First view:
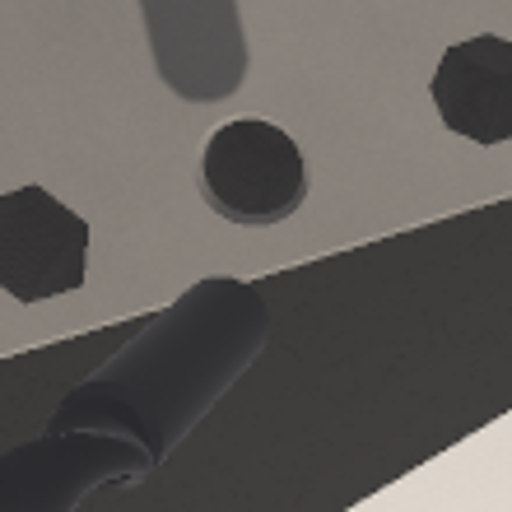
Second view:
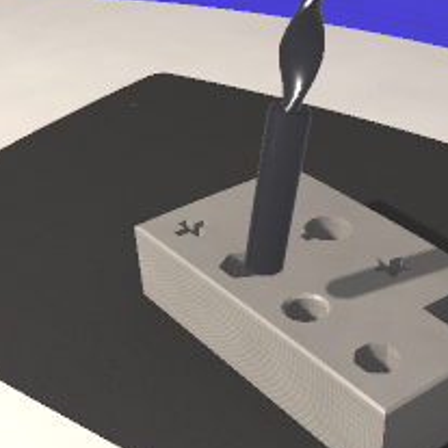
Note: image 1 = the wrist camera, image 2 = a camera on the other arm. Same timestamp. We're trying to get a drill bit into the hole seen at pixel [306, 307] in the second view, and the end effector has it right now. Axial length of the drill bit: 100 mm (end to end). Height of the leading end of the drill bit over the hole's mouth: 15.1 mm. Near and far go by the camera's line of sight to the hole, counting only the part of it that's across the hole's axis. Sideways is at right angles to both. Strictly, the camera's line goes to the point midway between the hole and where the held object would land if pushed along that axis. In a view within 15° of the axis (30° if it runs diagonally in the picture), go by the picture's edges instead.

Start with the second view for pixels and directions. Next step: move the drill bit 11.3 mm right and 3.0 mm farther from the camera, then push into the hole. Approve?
Not yet. Swing the drill bit's tail end 9.5° left and 5.4° closer to the camera, pivoting on its leading end. Then make that move, and slide it straight in.

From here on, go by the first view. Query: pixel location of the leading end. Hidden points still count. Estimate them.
(224, 320)

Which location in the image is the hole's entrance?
(251, 170)

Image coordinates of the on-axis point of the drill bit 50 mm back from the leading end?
(86, 456)

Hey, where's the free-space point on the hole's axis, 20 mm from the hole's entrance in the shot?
(216, 238)

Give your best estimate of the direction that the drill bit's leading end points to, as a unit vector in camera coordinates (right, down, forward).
[0.39, -0.20, 0.90]

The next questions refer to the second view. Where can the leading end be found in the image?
(263, 268)

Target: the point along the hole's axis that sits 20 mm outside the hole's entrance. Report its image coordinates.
(306, 246)

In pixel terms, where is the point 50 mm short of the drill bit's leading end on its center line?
(294, 85)

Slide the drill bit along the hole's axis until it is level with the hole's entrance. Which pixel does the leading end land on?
(264, 314)

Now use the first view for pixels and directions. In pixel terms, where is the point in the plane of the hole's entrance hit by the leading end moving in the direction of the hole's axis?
(250, 265)
